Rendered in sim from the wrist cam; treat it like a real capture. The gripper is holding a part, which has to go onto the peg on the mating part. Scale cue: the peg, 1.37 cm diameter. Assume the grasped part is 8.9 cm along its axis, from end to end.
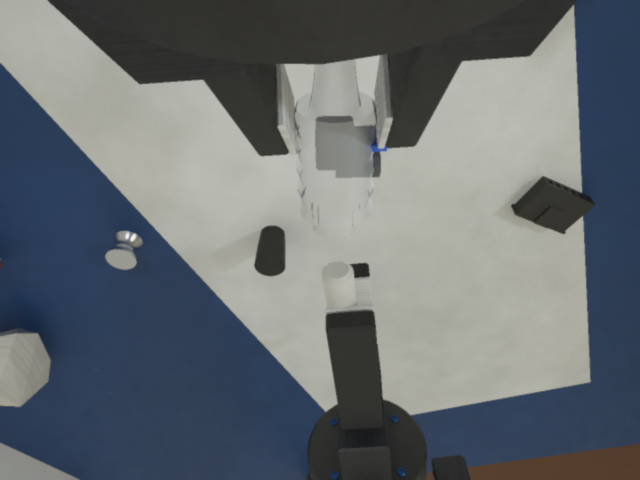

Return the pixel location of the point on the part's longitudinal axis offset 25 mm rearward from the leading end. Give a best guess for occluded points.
[335, 171]
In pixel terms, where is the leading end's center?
[335, 223]
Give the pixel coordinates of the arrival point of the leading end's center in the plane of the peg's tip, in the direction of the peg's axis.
[339, 253]
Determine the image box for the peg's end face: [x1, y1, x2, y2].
[325, 261, 348, 278]
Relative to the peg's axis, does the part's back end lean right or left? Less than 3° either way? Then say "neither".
right
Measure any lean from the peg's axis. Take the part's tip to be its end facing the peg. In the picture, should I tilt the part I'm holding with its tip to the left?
No
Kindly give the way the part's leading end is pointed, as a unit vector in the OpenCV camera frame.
[0.02, 0.76, 0.65]
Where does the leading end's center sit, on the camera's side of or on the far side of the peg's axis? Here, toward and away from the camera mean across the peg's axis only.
far side
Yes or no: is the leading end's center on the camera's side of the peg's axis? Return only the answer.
no
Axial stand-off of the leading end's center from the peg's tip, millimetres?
16.9 mm
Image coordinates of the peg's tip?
[336, 269]
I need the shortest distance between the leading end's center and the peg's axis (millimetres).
9.9 mm
